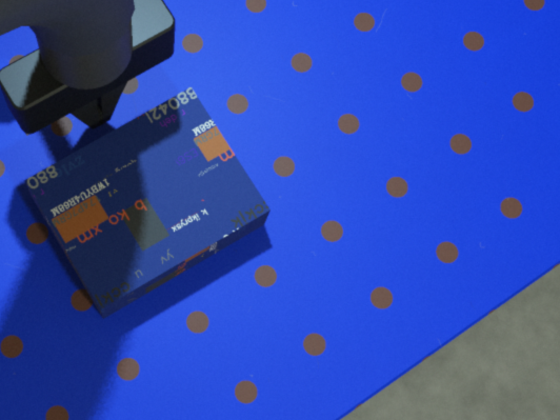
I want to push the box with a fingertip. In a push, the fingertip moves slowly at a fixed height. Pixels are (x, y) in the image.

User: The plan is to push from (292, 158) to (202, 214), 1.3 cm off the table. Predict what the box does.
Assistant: It slides, and turns clockwise by about 10° (seen from above).
